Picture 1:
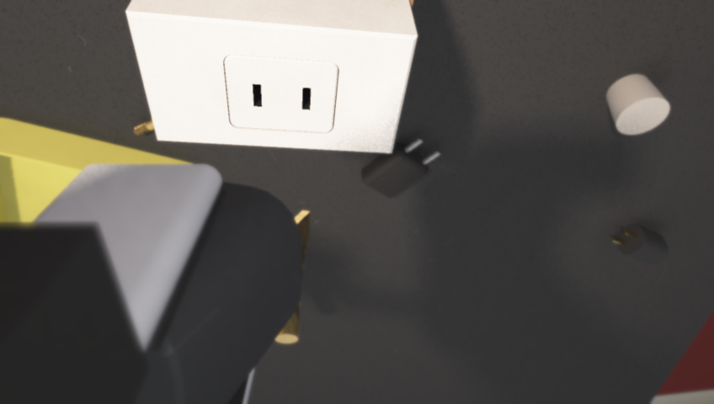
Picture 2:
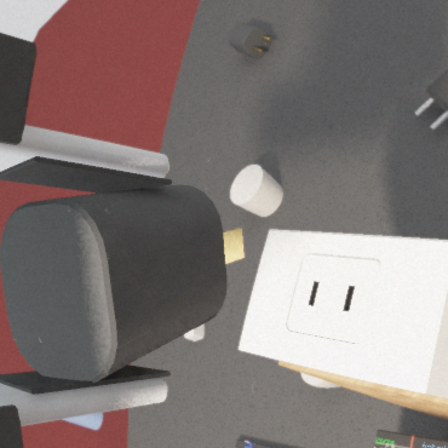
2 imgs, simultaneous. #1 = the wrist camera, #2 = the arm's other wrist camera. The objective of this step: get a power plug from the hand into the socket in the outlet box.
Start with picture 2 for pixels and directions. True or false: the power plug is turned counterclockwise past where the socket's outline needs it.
True
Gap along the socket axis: 40.8 mm
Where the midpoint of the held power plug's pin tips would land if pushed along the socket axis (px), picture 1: (288, 101)
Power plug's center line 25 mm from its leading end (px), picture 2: (149, 263)
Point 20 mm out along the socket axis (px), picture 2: (281, 275)

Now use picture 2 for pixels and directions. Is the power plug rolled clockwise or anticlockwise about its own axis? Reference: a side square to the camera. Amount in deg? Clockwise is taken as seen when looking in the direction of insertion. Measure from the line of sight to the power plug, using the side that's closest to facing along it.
11° clockwise

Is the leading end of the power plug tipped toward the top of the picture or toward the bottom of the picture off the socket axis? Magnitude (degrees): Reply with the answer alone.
19° up

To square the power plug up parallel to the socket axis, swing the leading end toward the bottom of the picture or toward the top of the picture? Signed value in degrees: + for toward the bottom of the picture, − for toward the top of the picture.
19
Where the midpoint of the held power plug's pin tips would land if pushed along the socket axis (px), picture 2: (327, 291)
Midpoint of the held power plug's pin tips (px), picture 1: (278, 219)
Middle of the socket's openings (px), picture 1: (282, 97)
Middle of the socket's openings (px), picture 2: (330, 295)
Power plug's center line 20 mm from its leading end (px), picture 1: (228, 262)
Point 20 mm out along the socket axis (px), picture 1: (276, 148)
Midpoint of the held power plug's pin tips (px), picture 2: (216, 243)

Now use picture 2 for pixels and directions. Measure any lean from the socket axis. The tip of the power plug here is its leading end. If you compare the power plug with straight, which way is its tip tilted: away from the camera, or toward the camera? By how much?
Away from the camera, 27 degrees

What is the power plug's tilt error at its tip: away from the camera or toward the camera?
The tip is off by 27° away from the camera.

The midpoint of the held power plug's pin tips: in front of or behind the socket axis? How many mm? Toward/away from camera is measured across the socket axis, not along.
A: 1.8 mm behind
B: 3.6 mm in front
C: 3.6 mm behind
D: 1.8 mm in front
A

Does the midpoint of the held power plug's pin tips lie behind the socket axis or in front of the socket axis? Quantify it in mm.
1.8 mm behind
